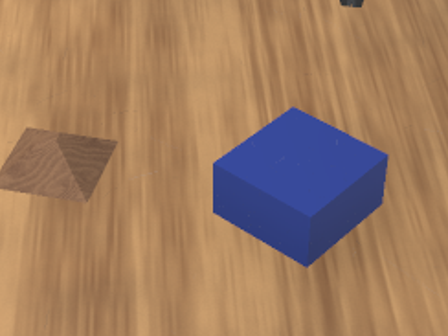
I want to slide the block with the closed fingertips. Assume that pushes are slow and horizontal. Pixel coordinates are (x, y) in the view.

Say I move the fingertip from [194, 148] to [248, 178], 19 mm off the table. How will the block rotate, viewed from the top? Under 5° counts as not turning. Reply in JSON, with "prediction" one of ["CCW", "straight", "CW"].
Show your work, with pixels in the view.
In the view, it goes mostly right.
The center of mass is at [299, 184]. Projected to the push's height, it's at [300, 174].
The push's line passes below the center of mass.
Pushing right, below the center of mass, turns it counterclockwise.
Answer: {"prediction": "CCW"}
